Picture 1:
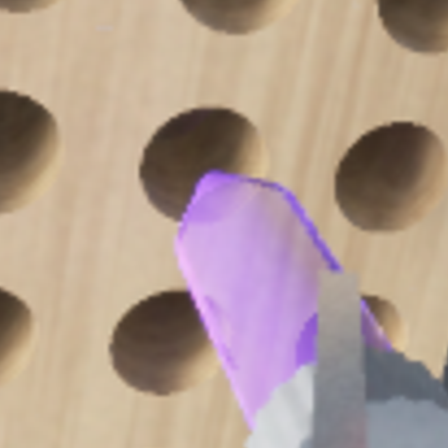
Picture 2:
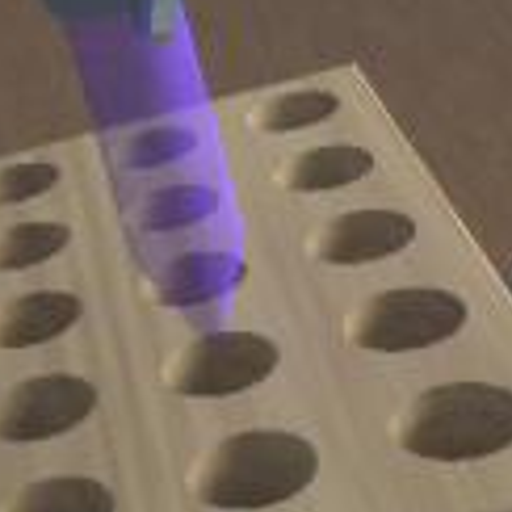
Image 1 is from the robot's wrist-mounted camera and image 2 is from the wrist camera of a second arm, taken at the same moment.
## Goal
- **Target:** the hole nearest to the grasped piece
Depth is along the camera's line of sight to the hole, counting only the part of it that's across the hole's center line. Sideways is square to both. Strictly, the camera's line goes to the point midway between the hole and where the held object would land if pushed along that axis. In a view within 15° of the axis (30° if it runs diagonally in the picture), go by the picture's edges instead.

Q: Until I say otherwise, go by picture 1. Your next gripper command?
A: It's lined up and straight, so push it straight in.

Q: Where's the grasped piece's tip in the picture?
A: (214, 186)

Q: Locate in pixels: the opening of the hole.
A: (204, 166)

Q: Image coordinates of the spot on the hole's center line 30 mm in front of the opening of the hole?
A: (254, 260)

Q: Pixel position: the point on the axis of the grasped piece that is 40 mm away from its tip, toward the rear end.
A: (288, 324)

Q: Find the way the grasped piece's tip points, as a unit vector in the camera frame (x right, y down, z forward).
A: [-0.31, -0.43, 0.85]

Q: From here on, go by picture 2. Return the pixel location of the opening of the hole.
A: (219, 363)

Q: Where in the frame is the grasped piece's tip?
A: (210, 330)

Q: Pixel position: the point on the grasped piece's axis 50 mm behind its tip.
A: (137, 67)

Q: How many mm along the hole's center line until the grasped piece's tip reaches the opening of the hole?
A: 7 mm

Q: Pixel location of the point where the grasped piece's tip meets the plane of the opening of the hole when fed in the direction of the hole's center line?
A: (219, 363)

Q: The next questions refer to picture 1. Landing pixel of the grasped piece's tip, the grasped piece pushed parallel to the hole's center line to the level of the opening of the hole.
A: (204, 167)

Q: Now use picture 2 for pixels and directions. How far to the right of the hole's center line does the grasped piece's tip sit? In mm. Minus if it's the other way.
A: 0
